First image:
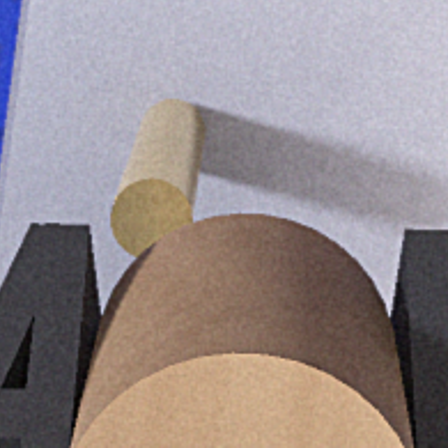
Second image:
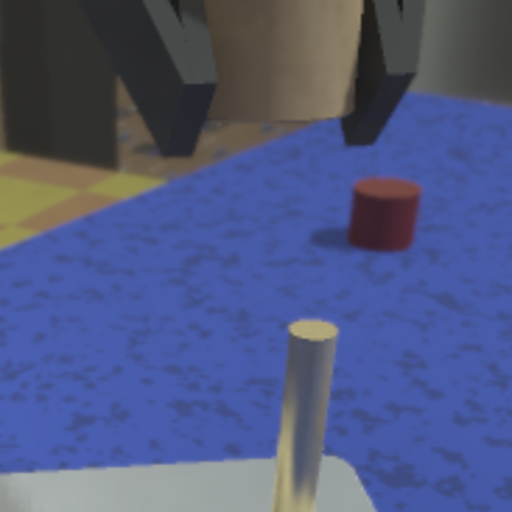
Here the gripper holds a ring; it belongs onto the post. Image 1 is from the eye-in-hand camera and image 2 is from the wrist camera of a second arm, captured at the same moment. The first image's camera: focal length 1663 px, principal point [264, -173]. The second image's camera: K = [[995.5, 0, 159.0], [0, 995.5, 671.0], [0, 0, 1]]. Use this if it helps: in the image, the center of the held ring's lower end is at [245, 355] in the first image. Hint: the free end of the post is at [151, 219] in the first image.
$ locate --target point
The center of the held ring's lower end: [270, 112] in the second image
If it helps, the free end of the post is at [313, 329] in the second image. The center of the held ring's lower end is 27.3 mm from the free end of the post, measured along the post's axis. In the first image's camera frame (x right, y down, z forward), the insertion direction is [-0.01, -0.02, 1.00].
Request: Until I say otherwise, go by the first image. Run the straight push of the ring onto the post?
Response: No. Tilt the ring's rear end 6° up in the image, pivoting on its leading end. Shift the ring 0.81 cm left and 0.22 cm up in the image. Then guide it straight on.
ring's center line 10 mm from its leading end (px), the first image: [243, 427]
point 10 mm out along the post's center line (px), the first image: [143, 252]
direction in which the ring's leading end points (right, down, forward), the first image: [0.00, -0.13, 0.99]
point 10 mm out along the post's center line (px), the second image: [321, 257]
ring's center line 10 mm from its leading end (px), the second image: [274, 15]
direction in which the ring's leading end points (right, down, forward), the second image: [0.01, 0.81, 0.58]
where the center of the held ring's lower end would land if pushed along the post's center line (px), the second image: [254, 329]
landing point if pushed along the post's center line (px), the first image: [247, 244]
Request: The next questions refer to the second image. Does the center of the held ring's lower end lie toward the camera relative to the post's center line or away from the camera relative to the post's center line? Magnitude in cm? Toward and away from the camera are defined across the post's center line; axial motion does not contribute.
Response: toward, 0.11 cm
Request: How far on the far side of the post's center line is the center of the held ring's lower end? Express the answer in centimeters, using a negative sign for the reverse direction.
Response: -0.11
